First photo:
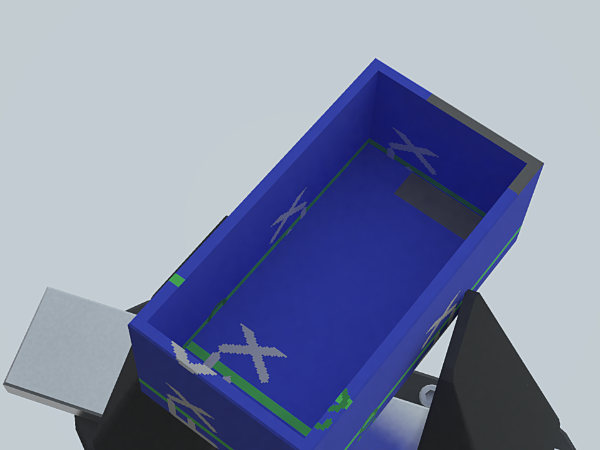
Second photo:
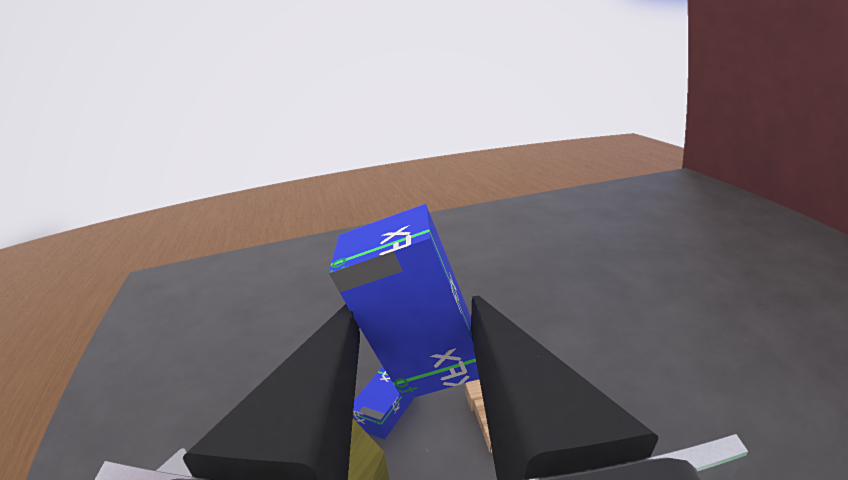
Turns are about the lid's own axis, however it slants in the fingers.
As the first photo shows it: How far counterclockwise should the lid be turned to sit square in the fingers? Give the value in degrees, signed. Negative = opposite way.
+19

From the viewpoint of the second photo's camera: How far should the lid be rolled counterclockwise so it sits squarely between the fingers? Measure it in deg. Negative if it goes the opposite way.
-19

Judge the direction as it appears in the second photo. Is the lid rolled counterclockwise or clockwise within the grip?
counterclockwise

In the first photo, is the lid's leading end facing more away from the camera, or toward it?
toward

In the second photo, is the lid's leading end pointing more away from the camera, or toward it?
away
